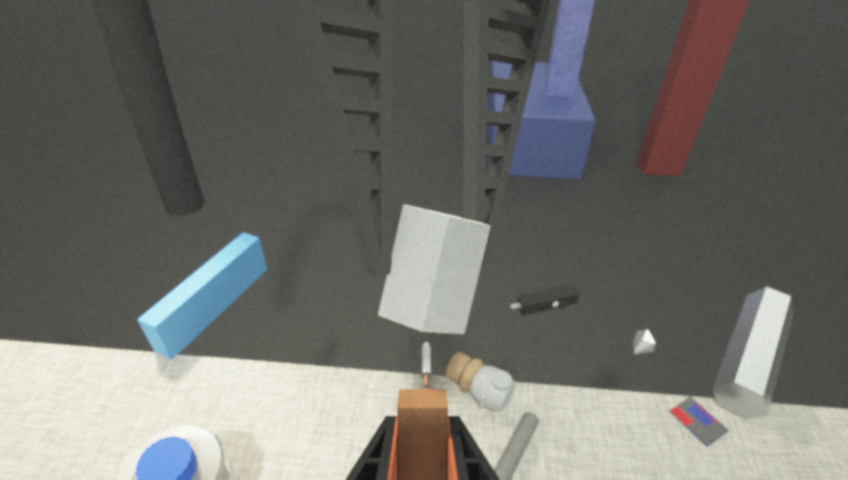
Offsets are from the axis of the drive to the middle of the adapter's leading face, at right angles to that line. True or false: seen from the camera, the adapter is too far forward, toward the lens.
False
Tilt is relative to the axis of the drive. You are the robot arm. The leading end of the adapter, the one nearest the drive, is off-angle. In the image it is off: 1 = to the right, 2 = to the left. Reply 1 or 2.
2
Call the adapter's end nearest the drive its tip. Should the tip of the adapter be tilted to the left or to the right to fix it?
The tip should be tilted to the right.
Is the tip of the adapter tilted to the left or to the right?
The tip is tilted to the left.
